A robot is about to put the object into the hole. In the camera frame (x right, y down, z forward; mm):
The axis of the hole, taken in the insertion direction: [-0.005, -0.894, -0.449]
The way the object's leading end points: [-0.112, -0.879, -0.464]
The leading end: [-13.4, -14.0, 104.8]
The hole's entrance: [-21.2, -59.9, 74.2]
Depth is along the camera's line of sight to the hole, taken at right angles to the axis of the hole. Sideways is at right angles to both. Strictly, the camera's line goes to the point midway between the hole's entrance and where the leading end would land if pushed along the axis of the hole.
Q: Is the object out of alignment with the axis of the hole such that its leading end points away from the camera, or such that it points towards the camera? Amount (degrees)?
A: 0.0 degrees

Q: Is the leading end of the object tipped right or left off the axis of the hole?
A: left

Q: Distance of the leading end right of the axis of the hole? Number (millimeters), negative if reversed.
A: +8.6

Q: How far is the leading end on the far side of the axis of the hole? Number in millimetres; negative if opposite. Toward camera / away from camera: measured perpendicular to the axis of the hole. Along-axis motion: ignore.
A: +5.4
